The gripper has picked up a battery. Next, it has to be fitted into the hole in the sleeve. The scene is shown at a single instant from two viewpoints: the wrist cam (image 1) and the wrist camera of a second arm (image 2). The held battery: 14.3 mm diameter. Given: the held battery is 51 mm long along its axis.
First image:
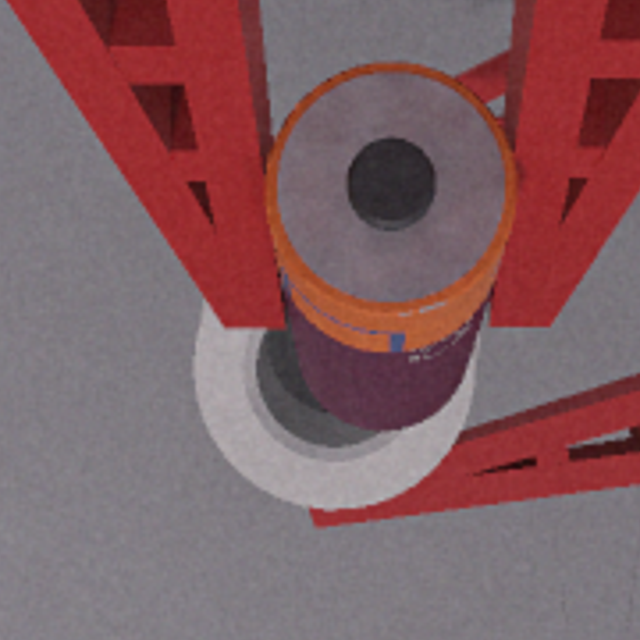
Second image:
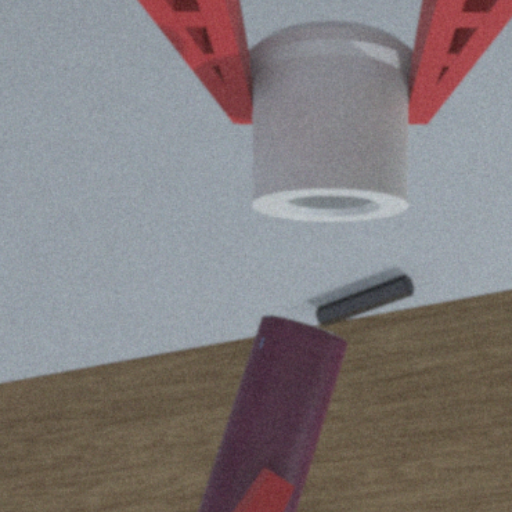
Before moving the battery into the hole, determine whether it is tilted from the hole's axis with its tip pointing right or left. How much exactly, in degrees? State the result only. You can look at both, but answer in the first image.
0°
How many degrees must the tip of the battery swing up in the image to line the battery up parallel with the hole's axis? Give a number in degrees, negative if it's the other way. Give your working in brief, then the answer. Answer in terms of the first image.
Tip at x=383, y=344
50 mm back along its center line: x=391, y=187
If it were straight, that would be at x=384, y=464
The difference has a component of 271.5 px up in the image
At about 17.81 px/mm, that's 271.5 / 17.81 = 15.2 mm
Its rear end leans asin(15.2 / 50) = 18° that way, so its tip points down in the image
Answer: 18
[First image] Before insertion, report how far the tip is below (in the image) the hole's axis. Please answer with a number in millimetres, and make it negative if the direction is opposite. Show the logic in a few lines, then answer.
Tip at x=383, y=344, hole at x=334, y=371
Gap along the axis ≈ 20.8 mm
Pushed straight in, it lands at x=383, y=313
Its miss has a component of 57.5 px up in the image
Scale that way ≈ 10.9 px/mm
Offset = 57.5 / 10.9 = 5.3 mm
Answer: -5.3
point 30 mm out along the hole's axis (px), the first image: x=325, y=428
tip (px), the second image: x=305, y=328
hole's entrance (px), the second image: x=330, y=206
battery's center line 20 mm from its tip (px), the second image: x=266, y=451
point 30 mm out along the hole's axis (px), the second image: x=329, y=386
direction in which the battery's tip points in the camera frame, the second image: [0.30, -0.94, 0.16]
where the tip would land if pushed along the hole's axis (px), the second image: x=306, y=199
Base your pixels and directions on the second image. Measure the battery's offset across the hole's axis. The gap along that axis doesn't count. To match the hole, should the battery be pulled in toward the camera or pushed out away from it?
Pushed out
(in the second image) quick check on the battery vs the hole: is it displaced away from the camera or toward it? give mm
toward the camera, 5.8 mm
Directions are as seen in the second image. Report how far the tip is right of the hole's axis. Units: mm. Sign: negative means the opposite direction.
-3.9
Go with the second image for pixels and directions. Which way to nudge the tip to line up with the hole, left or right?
right
